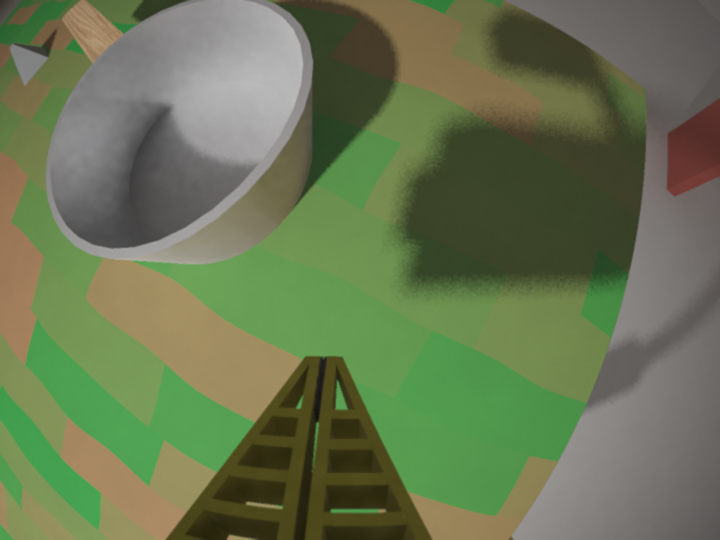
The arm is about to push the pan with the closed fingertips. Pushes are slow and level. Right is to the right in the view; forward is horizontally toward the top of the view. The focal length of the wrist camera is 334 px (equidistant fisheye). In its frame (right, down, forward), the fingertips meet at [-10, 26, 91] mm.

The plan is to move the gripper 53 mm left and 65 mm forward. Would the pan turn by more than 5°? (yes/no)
no
